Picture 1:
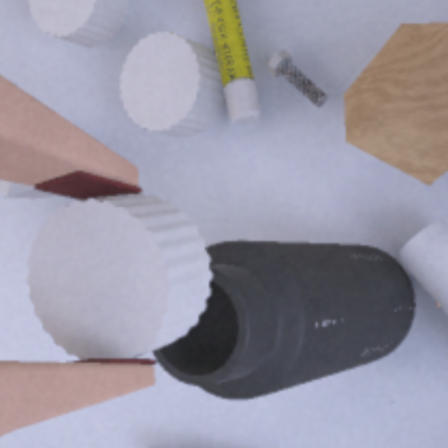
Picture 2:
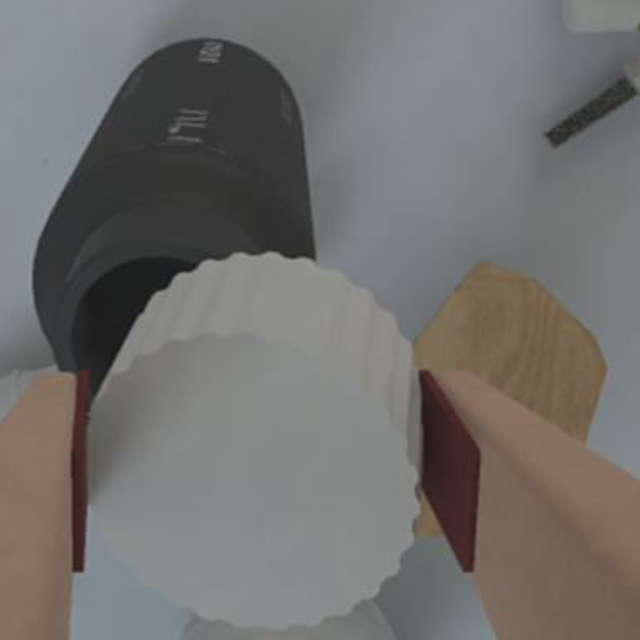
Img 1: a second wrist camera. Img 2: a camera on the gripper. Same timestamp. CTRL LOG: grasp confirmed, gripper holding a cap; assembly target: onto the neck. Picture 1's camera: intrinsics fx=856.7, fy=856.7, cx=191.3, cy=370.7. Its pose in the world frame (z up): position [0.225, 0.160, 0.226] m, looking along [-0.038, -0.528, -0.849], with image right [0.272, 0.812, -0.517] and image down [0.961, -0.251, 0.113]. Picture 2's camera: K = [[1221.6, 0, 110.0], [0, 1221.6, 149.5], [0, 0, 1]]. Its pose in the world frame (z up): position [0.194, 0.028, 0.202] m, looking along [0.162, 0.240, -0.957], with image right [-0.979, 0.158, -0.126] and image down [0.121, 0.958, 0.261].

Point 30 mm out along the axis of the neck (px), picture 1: (98, 339)
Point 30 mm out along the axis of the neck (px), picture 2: (128, 500)
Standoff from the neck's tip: 12.6 mm
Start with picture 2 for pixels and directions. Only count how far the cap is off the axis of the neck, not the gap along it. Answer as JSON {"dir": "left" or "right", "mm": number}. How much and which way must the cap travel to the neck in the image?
{"dir": "left", "mm": 10.8}
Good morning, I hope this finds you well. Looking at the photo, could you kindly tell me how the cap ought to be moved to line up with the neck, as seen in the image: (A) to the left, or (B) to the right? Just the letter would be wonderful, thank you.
A
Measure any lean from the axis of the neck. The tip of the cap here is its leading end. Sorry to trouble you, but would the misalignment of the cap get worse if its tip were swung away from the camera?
No
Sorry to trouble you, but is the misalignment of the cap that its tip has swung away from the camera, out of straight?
No
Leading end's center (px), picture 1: (142, 271)
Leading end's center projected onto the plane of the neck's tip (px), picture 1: (179, 270)
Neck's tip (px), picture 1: (194, 326)
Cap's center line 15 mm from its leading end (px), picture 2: (244, 482)
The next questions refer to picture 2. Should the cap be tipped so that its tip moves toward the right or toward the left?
Its tip should move toward the left.
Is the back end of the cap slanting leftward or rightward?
It slants leftward.
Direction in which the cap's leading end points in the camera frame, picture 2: [0.25, -0.31, 0.92]
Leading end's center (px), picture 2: (269, 390)
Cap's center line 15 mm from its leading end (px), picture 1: (96, 283)
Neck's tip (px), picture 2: (161, 343)
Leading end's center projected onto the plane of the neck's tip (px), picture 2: (269, 334)
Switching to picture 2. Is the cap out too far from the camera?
No
